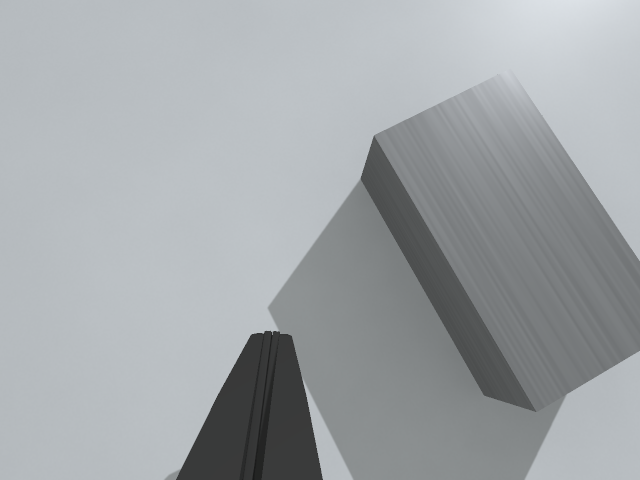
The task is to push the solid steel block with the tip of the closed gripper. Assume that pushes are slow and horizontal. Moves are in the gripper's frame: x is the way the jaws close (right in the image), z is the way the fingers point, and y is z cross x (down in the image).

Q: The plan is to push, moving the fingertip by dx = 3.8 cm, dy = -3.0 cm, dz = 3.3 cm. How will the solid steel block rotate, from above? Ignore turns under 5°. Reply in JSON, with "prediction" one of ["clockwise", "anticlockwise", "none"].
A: {"prediction": "clockwise"}
